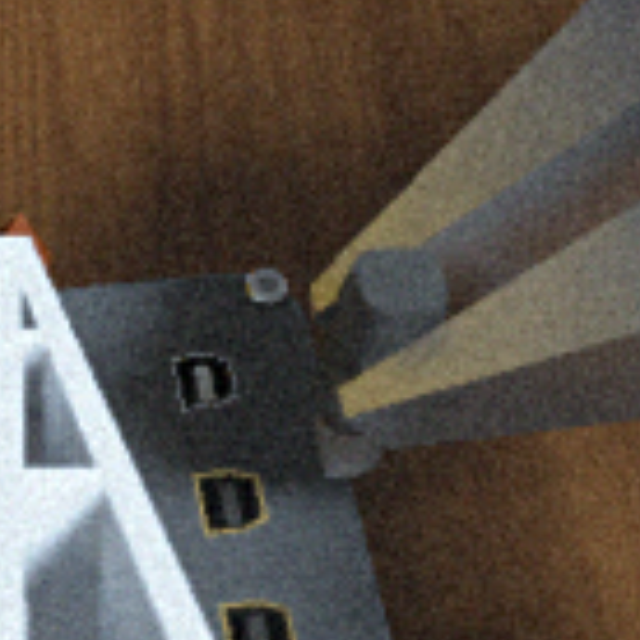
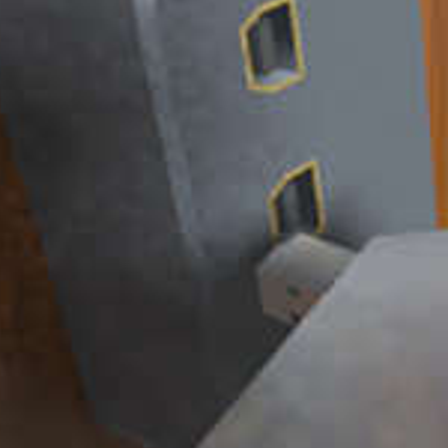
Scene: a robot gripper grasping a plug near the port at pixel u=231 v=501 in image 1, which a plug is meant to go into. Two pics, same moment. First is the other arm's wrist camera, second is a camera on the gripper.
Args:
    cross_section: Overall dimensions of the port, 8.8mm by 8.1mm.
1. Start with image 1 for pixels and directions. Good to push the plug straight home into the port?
Not yet. Tilt the plug's tail end 2.5° to the left and 3.0° toward the viewer, pivoting on its tip. Move the plug 14.1 mm to the left and 5.2 mm toward the viewer. Then guide it straight in.
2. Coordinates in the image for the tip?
(345, 451)
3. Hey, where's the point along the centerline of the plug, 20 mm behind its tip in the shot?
(373, 365)
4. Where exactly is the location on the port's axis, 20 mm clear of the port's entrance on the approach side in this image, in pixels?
(242, 426)
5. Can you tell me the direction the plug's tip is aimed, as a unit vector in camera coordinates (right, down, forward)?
[-0.04, 0.66, 0.75]
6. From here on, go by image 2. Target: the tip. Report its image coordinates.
(281, 276)
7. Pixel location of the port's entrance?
(296, 208)
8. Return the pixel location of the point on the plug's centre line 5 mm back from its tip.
(313, 289)
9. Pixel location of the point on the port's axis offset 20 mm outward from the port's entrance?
(423, 241)
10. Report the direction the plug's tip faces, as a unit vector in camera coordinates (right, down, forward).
[-0.75, -0.33, 0.57]
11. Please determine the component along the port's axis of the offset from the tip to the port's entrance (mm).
10.9
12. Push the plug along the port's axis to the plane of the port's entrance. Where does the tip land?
(213, 256)
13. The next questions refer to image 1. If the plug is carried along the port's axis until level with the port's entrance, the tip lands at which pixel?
(335, 491)
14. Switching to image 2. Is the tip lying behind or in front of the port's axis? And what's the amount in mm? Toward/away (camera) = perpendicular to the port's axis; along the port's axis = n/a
12.6 mm in front
